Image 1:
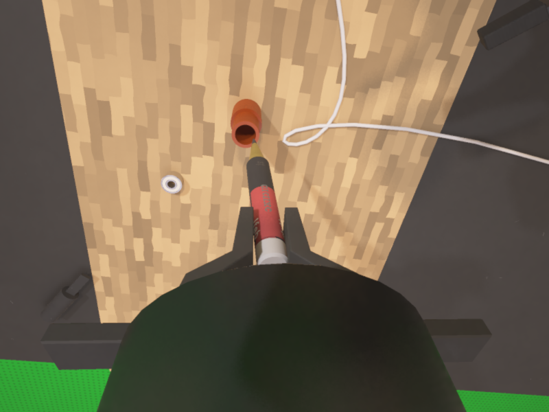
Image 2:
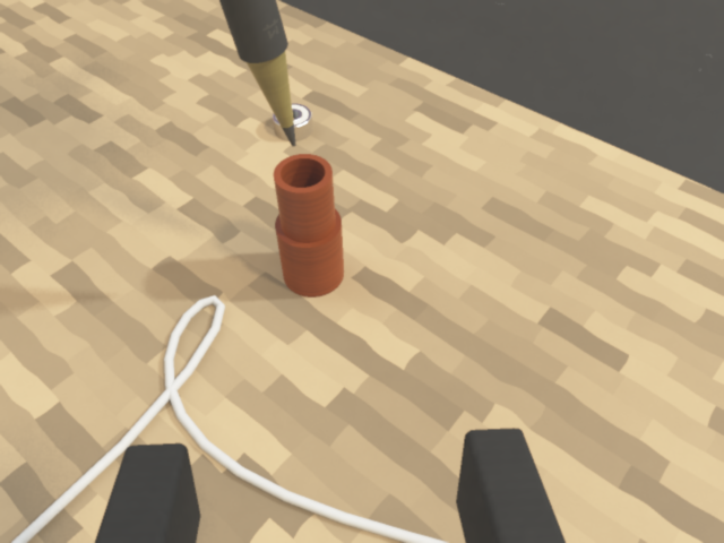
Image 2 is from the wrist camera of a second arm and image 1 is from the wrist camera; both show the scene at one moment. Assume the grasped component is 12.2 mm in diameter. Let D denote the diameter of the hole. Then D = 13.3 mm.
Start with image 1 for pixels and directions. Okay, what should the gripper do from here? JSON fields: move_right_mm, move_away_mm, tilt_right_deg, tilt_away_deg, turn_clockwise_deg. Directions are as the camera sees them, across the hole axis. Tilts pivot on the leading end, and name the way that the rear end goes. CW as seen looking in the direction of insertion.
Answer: {"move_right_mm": -5.2, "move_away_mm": 2.7, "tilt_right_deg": -5, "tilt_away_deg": -8, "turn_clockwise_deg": 0}
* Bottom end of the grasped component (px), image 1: [253, 139]
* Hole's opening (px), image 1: [245, 134]
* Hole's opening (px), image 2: [302, 172]
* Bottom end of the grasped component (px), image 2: [293, 145]
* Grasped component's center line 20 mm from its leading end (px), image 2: [273, 81]
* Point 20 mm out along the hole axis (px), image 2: [296, 116]
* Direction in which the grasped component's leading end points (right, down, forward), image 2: [0.17, 0.64, 0.75]
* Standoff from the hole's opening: 14.8 mm
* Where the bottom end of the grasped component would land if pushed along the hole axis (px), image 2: [298, 185]
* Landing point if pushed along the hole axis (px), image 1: [253, 131]
